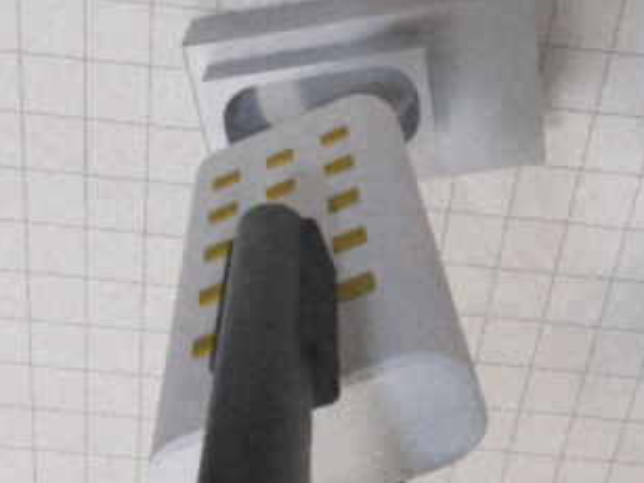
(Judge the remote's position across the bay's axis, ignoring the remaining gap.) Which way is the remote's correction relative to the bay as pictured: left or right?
Right
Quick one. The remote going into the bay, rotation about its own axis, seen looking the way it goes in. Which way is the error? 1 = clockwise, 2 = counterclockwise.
2
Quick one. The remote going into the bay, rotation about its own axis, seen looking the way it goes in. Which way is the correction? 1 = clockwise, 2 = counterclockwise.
1
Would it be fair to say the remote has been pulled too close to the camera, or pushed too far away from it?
pulled
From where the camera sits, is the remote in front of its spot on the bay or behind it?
in front
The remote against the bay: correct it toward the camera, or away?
away
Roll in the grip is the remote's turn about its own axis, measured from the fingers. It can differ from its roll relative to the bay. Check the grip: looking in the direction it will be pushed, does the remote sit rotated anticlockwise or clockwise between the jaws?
It sits rotated anticlockwise between the jaws.
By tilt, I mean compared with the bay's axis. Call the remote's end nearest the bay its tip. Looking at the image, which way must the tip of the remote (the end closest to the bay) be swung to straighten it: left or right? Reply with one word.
right
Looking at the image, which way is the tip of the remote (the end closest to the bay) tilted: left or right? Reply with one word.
left
